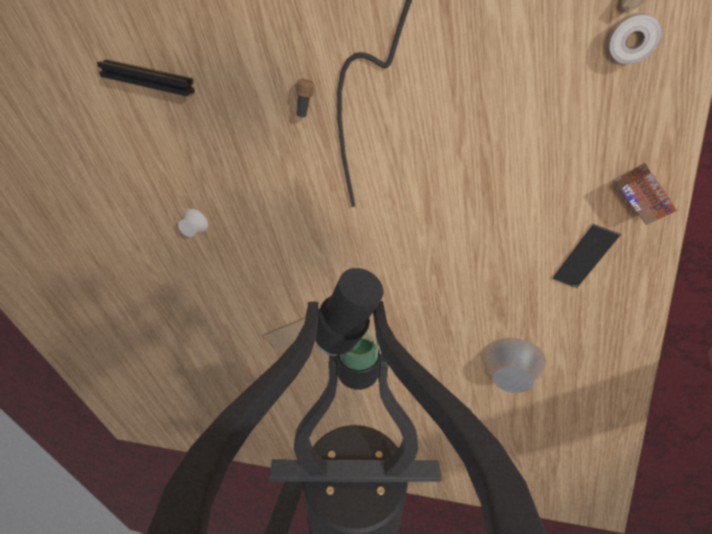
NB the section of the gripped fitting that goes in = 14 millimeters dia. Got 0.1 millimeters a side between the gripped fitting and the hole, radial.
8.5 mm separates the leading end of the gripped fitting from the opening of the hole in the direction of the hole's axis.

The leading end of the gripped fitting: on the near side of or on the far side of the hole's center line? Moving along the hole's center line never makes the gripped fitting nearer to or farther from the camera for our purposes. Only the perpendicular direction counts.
near side
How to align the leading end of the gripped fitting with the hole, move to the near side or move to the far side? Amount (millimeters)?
7 mm to the far side
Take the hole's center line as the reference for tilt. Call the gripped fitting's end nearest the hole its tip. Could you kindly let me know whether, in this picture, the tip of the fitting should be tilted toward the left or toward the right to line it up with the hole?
The tip should be tilted toward the right.
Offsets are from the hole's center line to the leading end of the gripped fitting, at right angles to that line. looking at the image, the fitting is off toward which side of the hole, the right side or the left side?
the left side
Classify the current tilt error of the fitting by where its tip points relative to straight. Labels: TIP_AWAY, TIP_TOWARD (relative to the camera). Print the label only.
TIP_AWAY
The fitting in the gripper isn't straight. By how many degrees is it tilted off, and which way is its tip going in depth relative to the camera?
11°, tip away from the camera
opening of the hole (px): [359, 342]
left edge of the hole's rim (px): [344, 342]
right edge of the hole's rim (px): [373, 342]
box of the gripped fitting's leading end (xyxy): [316, 329, 344, 355]
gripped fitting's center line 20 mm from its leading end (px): [343, 319]
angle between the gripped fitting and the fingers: 64°
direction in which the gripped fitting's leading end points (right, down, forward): [-0.31, 0.60, 0.74]
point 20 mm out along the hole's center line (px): [359, 313]
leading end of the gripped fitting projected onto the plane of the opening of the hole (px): [331, 354]
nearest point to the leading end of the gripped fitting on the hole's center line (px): [359, 330]
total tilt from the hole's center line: 20°
